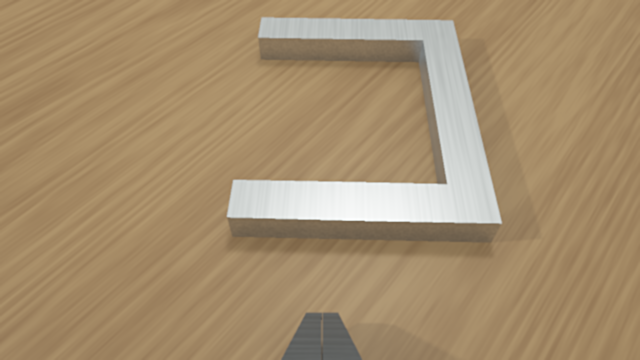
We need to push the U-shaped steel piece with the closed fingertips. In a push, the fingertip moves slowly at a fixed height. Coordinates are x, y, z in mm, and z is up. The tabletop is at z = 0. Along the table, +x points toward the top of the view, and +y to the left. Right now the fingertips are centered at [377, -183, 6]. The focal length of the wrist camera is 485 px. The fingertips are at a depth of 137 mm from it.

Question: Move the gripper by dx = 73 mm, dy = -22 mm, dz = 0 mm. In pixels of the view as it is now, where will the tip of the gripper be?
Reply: [380, 137]

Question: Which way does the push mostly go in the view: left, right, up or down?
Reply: up

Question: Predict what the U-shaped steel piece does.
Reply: It slides along with almost no turn.

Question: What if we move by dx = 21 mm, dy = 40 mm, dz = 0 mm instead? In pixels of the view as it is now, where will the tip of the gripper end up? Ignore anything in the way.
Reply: [191, 260]

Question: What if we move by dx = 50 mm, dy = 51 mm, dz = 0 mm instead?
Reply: [174, 185]
